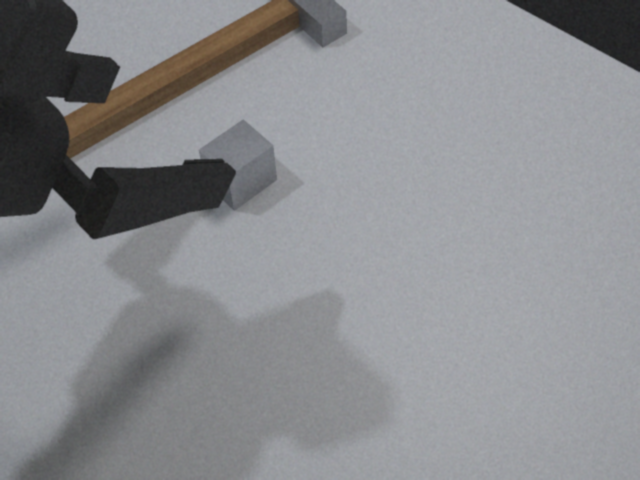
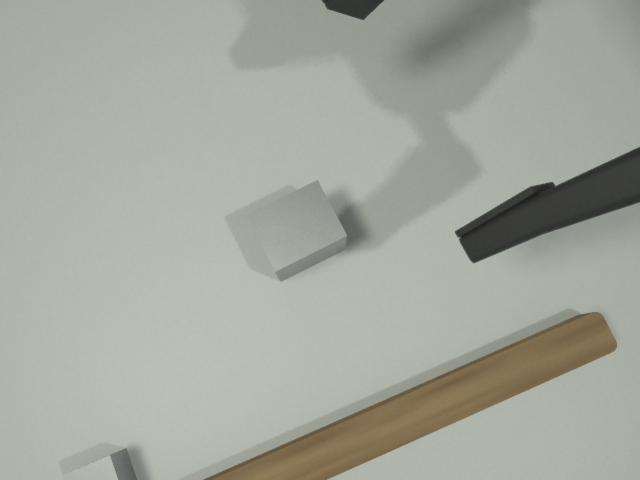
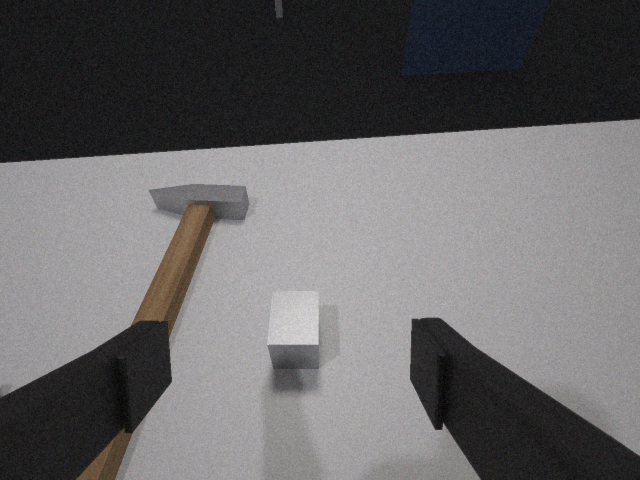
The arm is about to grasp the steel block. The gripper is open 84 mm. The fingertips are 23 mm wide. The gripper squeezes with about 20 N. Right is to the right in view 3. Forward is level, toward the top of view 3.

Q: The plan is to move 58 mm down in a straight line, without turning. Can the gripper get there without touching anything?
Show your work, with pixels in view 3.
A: Path of the gripper's tip: [290, 350] to [298, 402]
Height above the table: 89 mm to 31 mm
Nothing is in the way.
Answer: Yes
